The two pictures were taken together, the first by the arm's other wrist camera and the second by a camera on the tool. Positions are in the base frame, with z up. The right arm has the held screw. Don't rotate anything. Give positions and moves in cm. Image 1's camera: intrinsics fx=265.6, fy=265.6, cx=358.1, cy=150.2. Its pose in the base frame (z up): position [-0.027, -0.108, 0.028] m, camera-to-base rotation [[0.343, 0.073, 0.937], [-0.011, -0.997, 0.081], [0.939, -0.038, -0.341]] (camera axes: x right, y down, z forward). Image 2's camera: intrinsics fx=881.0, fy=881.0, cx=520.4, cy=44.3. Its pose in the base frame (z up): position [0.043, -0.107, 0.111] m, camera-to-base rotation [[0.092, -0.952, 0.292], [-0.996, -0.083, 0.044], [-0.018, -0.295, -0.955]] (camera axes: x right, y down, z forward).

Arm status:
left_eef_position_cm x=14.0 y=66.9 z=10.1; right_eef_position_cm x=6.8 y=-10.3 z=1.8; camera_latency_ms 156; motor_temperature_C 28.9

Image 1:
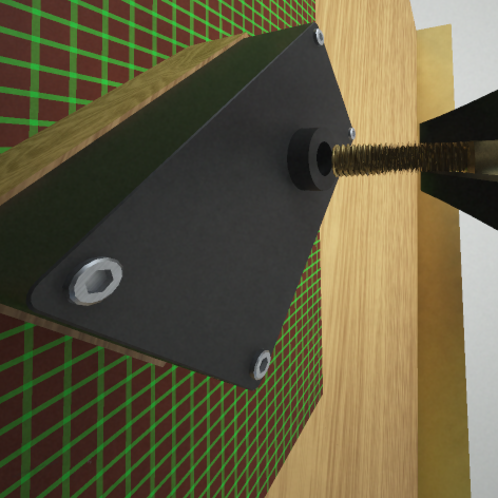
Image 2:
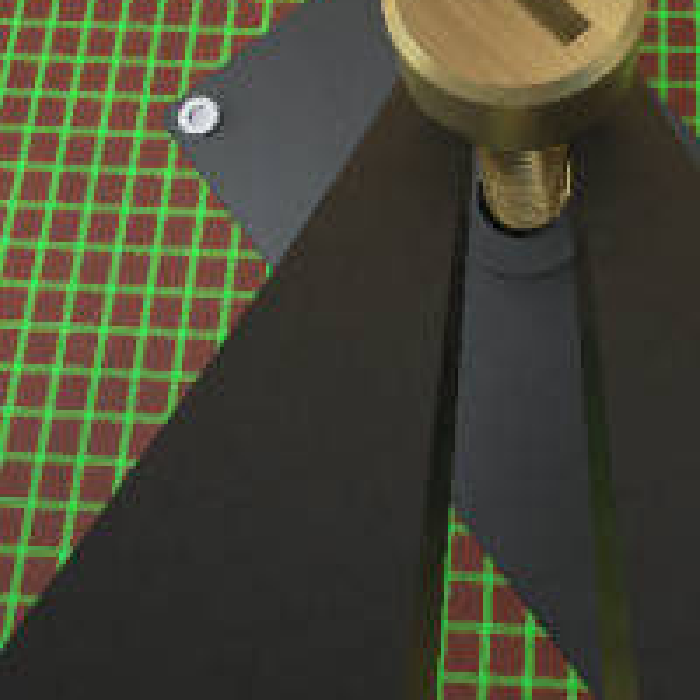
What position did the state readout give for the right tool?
x=6.8 y=-10.3 z=1.8
